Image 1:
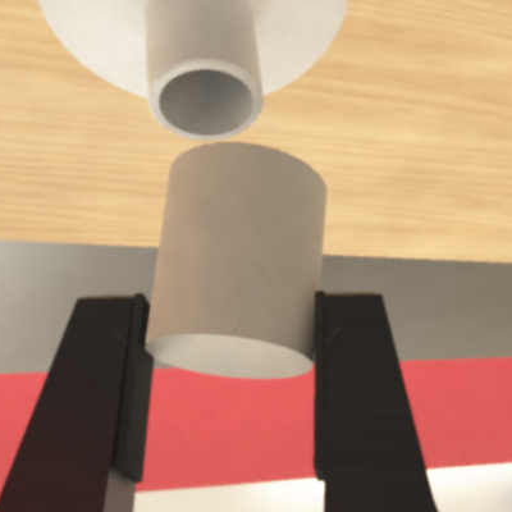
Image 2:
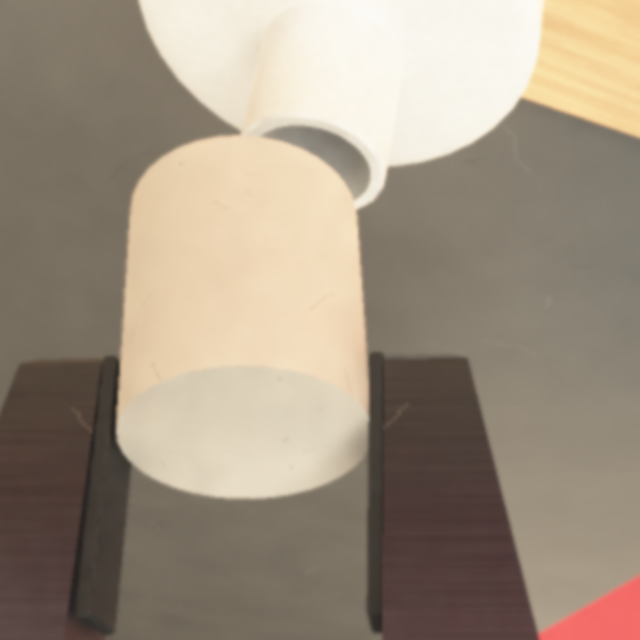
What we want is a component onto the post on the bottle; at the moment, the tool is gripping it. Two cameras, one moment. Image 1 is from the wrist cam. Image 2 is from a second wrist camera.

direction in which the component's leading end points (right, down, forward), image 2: [-0.07, -0.88, 0.47]
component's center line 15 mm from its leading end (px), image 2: (246, 372)
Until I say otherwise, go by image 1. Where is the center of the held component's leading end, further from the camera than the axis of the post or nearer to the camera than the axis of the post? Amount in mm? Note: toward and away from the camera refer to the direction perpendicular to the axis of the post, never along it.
3.3 mm further
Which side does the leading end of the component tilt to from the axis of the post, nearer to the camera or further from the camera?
nearer
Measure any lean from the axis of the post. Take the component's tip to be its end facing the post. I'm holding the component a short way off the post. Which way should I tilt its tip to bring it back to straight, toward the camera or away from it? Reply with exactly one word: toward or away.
away
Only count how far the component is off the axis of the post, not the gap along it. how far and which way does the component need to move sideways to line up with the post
3.9 mm left
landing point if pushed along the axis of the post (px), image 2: (264, 135)
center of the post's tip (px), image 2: (310, 168)
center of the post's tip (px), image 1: (206, 104)
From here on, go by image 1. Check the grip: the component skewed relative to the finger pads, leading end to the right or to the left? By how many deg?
4° right
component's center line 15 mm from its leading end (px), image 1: (235, 308)
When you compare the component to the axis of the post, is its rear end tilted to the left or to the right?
left
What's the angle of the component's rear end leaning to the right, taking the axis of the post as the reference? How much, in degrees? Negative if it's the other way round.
-11
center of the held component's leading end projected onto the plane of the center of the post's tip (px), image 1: (243, 122)
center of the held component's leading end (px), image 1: (249, 184)
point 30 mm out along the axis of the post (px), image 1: (227, 349)
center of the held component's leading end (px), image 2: (245, 219)
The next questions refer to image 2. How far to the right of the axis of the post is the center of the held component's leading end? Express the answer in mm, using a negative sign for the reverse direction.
-4.4
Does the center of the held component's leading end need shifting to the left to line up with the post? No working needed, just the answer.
no
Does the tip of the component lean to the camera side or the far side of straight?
It leans to the far side, by 9°.
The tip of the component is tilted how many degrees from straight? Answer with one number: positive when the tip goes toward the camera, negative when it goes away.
-9°
